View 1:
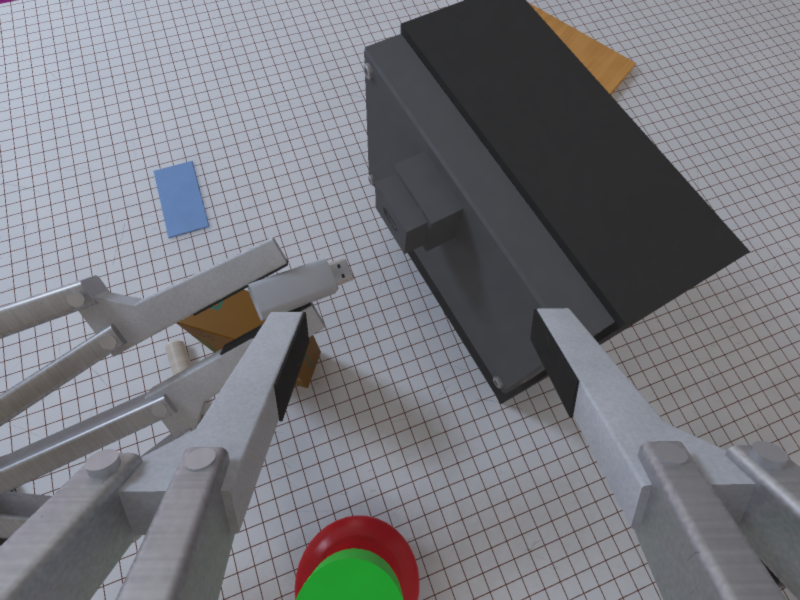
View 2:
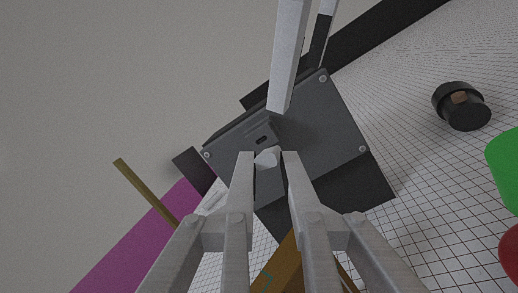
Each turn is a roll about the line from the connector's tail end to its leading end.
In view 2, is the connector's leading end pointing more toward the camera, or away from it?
Away

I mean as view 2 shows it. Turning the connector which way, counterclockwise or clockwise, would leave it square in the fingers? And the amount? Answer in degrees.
Clockwise, 18.6 deg
